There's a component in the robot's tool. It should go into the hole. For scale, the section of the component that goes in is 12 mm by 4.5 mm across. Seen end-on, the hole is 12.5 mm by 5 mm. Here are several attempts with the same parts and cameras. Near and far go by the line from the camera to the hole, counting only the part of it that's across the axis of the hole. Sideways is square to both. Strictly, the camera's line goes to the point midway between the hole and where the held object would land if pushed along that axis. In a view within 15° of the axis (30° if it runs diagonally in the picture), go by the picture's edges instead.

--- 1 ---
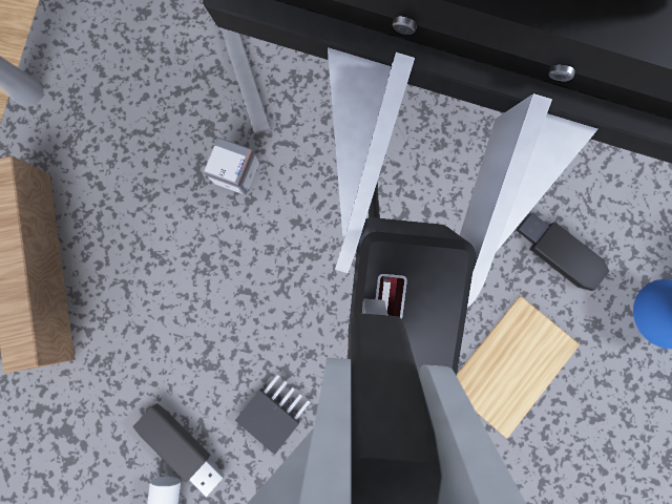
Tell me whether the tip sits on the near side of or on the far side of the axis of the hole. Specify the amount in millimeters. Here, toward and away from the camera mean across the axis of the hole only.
Far side, 3 mm
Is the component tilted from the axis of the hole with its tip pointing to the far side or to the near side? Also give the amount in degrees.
Near side, 2°
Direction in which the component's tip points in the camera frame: [0.03, -0.23, 0.97]

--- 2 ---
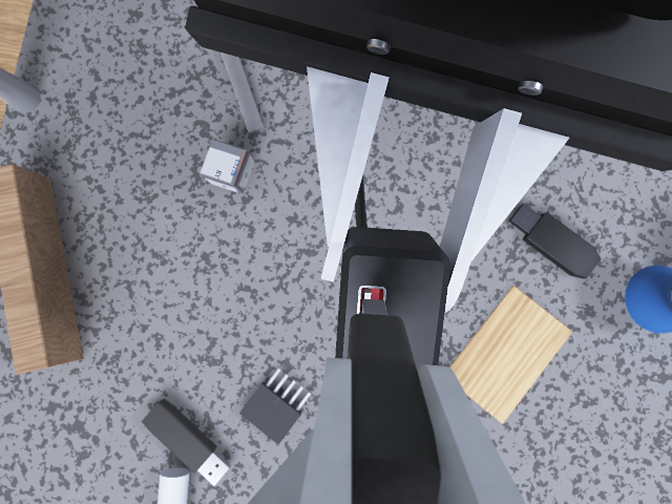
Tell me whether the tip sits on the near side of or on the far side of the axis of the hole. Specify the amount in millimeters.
0 mm
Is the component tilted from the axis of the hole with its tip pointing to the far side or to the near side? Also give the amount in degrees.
0°
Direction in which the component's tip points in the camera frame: [0.03, -0.23, 0.97]

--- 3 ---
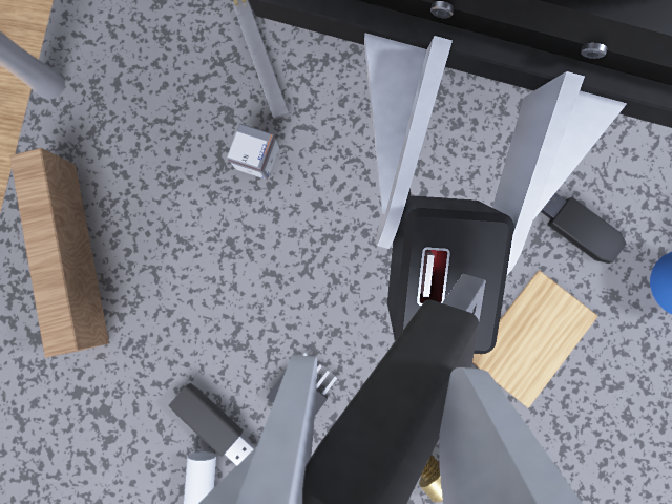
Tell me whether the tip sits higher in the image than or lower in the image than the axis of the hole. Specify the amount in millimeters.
0 mm
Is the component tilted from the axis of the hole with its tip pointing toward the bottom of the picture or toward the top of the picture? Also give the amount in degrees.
Up, 16°
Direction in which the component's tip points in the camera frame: [0.53, -0.45, 0.72]

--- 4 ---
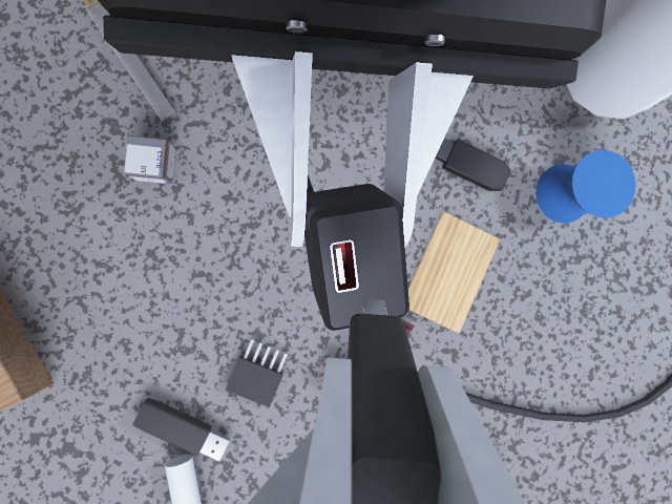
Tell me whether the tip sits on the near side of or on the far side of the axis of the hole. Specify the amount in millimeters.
Far side, 5 mm
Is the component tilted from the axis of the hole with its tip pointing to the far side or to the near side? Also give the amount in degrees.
Far side, 10°
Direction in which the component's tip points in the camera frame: [0.03, -0.23, 0.97]

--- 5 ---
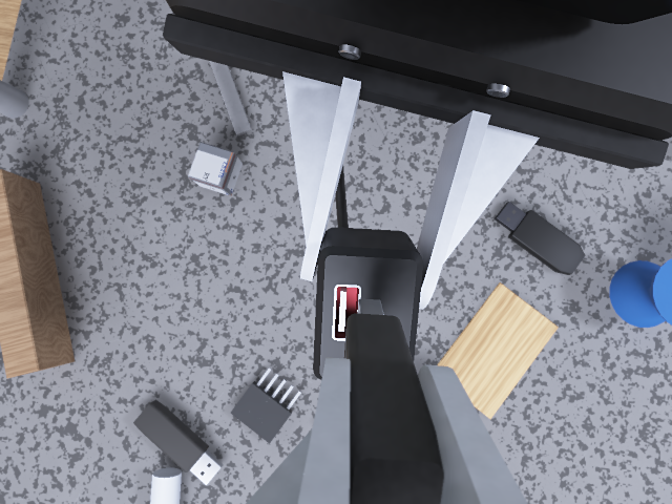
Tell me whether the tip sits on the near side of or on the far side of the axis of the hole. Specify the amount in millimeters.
0 mm
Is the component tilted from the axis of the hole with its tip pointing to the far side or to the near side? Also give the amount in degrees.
0°
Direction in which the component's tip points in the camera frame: [0.01, -0.23, 0.97]

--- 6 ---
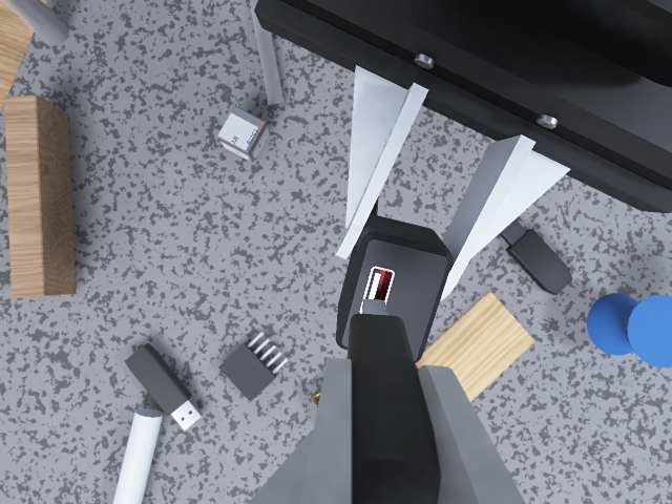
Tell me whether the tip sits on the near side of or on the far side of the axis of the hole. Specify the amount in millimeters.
Near side, 1 mm
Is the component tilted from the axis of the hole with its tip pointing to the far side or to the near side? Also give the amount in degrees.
Far side, 2°
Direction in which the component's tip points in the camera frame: [0.03, -0.23, 0.97]

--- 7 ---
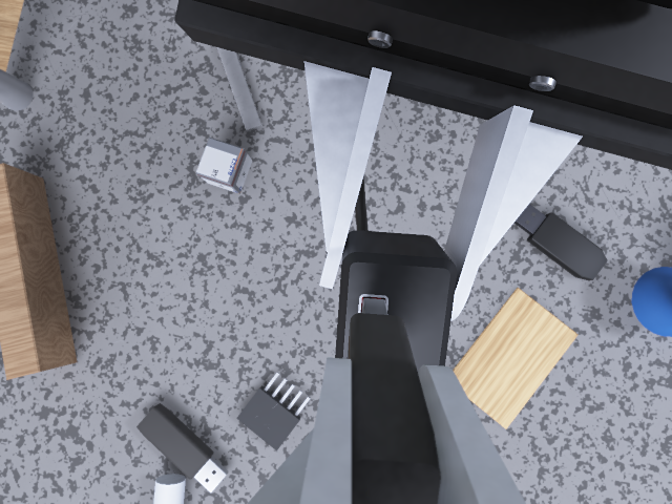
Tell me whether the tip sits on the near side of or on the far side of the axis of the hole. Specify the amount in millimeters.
0 mm
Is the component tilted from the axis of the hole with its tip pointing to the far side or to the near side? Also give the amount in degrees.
0°
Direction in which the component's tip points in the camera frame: [0.03, -0.23, 0.97]

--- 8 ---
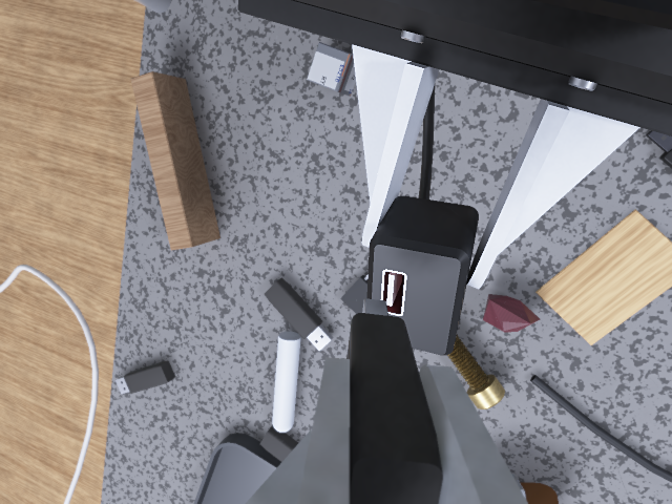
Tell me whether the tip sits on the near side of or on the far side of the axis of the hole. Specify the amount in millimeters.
Near side, 6 mm
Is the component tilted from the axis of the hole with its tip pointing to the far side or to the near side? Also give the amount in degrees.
Far side, 23°
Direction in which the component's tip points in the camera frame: [0.03, -0.23, 0.97]
